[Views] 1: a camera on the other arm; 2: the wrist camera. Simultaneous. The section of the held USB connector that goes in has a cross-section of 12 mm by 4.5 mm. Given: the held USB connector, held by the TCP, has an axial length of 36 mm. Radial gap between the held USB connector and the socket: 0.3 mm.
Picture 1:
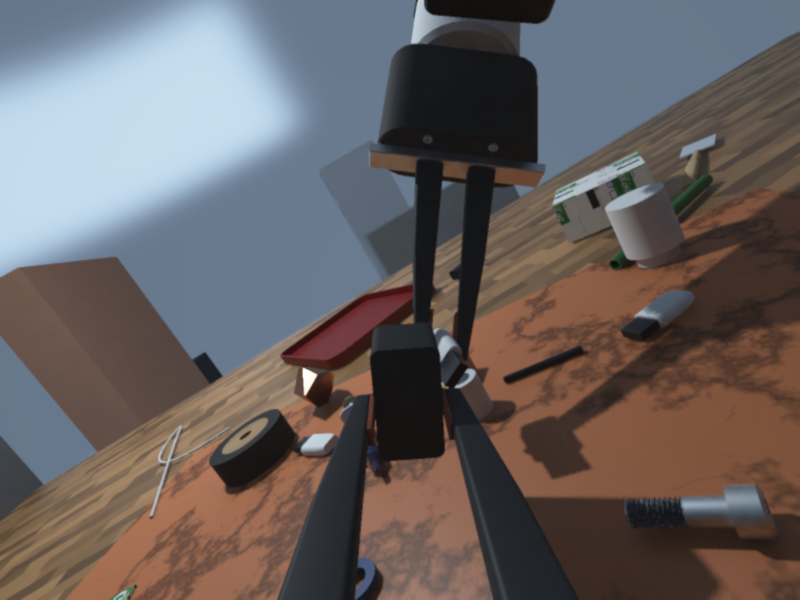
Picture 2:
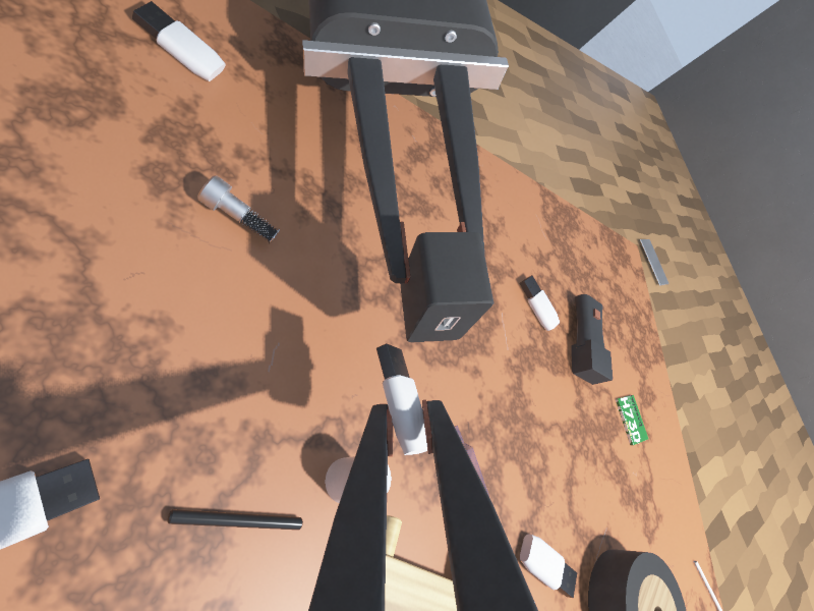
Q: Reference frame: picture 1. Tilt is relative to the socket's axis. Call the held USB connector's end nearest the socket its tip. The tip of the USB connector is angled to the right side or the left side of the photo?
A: It is angled to the right side.
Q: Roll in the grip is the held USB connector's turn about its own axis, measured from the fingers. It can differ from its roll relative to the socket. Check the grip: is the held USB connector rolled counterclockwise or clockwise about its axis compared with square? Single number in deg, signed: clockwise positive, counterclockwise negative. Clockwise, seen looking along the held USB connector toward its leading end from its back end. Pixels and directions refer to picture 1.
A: -25
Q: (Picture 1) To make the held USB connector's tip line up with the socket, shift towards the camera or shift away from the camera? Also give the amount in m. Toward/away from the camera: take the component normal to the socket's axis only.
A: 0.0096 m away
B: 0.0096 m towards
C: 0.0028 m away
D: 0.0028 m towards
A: B
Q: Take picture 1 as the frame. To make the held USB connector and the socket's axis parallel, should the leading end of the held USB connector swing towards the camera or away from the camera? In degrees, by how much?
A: 6 degrees towards
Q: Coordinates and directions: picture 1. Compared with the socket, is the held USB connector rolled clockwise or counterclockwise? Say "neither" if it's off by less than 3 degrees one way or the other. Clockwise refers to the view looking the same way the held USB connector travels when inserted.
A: counterclockwise
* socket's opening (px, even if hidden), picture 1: [405, 370]
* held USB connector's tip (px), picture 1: [456, 376]
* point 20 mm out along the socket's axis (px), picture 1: [404, 351]
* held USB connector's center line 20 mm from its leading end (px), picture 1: [443, 354]
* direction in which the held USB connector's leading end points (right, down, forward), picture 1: [0.18, 0.32, -0.93]
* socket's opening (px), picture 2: [447, 323]
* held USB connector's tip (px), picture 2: [389, 348]
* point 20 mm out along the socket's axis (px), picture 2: [455, 379]
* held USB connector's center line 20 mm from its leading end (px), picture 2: [404, 403]
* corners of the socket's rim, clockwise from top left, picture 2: [445, 318], [459, 317], [449, 329], [436, 329]
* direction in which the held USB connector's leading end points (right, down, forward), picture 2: [-0.27, -0.87, 0.40]
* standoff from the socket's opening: 0.0059 m
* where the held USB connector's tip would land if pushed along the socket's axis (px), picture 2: [387, 332]
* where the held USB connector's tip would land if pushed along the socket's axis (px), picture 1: [459, 382]
